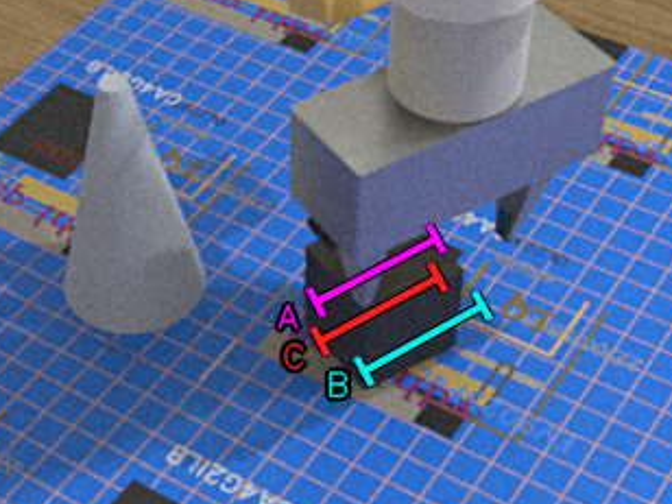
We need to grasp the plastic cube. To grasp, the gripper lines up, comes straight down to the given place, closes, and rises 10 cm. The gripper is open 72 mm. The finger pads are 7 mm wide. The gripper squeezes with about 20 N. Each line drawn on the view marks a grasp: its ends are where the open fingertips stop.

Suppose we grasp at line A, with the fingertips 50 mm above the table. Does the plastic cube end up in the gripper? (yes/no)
yes
